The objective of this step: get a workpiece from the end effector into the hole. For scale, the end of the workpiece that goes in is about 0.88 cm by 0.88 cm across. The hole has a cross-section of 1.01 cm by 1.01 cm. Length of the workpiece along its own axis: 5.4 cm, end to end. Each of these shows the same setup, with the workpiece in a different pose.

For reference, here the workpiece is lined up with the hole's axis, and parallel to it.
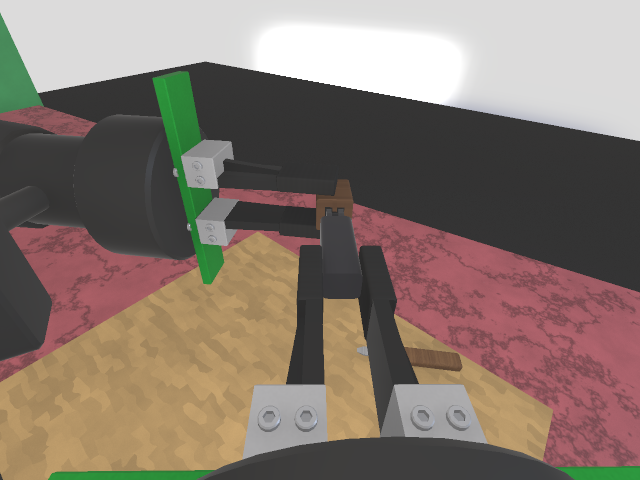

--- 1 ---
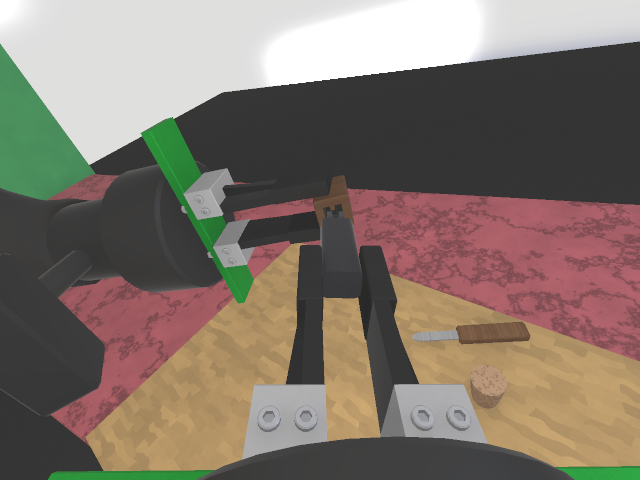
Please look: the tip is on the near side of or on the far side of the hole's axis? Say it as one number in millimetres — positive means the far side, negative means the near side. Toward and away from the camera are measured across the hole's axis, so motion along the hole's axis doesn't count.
1.5
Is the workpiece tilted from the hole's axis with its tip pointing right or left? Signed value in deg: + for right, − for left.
0
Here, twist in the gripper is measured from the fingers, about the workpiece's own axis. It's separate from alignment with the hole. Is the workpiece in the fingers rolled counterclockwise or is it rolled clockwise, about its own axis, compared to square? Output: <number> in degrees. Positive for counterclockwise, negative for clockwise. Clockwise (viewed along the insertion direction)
0

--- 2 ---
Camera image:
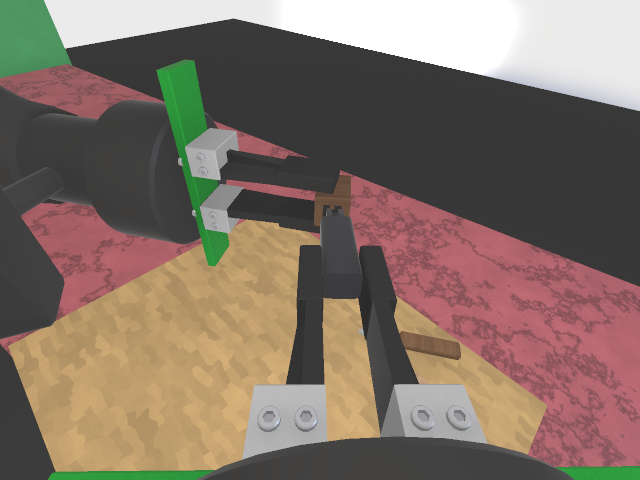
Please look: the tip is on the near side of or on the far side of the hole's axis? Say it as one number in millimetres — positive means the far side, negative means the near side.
-0.2
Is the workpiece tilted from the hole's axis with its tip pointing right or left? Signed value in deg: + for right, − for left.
-5
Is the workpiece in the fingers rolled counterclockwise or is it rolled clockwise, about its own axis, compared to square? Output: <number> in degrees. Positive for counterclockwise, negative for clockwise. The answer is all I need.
-1

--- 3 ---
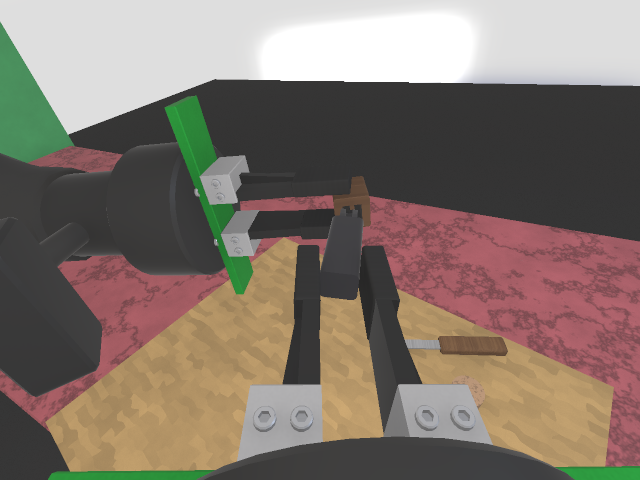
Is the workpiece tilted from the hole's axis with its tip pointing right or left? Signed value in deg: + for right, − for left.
9
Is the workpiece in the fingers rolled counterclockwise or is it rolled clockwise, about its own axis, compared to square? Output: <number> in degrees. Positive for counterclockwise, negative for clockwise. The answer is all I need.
0

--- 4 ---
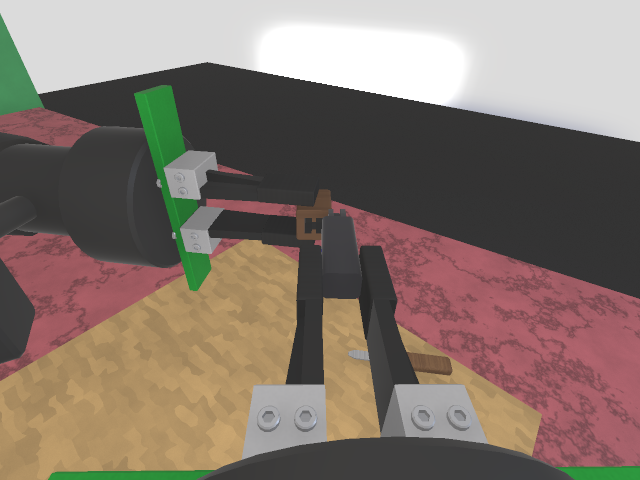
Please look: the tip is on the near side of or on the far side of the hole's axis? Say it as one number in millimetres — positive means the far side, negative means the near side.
-5.8
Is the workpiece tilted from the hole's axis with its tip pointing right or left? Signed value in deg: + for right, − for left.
1
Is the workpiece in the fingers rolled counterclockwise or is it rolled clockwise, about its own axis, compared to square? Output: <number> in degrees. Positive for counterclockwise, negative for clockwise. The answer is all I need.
0

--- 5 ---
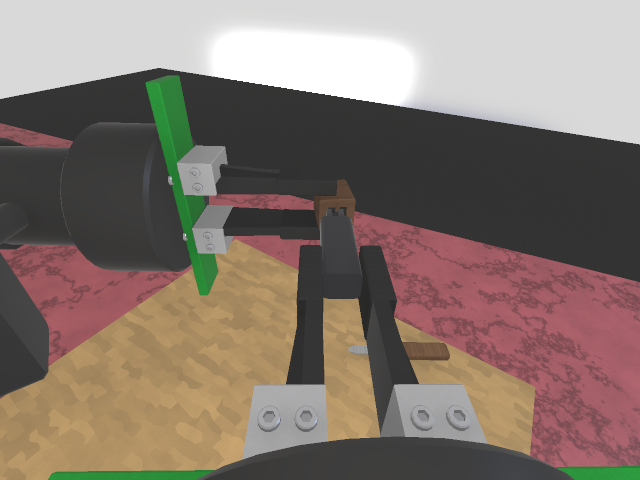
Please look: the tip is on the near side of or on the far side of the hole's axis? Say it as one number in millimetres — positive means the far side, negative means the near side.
-0.9
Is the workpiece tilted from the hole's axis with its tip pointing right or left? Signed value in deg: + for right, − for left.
7
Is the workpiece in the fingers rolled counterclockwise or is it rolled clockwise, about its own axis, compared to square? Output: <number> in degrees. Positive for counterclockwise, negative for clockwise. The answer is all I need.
0

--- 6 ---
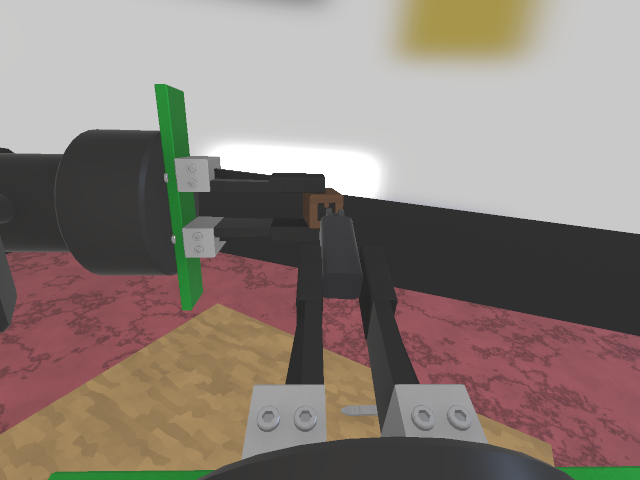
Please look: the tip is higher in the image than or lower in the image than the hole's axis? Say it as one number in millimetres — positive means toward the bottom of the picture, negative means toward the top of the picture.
0.3
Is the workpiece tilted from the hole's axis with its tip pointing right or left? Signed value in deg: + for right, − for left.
10
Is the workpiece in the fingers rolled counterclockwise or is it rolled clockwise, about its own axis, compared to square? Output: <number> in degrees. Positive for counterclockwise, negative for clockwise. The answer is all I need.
-3

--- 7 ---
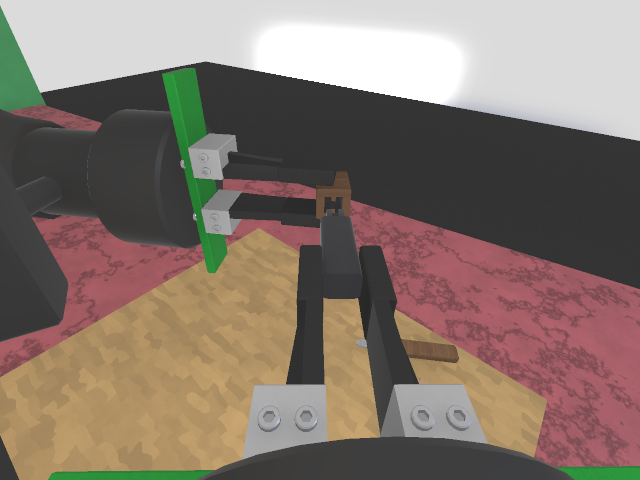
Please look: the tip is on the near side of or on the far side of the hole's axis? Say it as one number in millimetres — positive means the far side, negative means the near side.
0.3
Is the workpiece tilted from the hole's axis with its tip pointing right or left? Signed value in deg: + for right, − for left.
0
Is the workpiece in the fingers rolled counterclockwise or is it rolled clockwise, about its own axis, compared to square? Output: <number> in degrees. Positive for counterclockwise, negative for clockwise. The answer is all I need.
0
